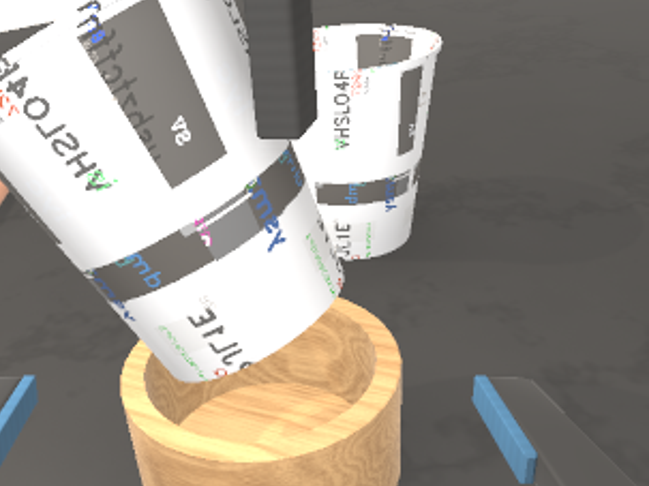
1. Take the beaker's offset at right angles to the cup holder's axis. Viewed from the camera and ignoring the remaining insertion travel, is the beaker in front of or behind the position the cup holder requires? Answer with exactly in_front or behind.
behind

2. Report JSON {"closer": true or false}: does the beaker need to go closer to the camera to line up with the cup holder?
{"closer": true}

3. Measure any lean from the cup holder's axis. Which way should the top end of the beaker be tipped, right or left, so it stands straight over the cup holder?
It should be tipped right.

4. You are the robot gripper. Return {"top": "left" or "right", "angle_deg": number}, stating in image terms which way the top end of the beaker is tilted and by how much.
{"top": "left", "angle_deg": 24}

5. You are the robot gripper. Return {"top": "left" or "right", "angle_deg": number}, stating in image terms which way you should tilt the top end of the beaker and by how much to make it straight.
{"top": "right", "angle_deg": 24}

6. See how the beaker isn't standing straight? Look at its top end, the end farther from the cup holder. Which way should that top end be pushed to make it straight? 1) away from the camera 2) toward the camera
2

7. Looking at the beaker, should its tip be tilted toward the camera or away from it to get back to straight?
away
